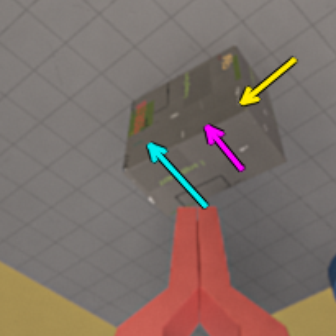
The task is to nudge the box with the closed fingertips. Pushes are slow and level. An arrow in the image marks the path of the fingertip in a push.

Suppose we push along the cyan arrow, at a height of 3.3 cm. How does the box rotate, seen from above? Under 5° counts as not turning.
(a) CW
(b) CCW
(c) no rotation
a
